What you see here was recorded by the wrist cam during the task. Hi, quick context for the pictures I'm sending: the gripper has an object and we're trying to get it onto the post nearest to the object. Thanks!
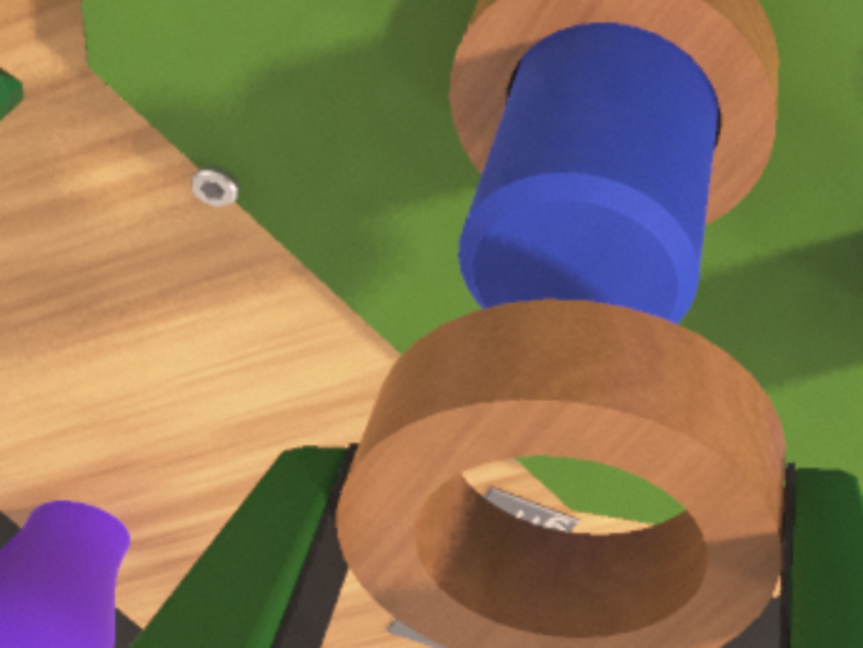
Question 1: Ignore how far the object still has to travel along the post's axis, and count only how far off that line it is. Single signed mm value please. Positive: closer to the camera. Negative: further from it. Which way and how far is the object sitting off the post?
-7

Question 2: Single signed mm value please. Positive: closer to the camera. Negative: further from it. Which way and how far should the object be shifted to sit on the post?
7

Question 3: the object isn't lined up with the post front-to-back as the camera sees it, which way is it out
back, away from the camera

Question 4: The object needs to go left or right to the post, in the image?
Left
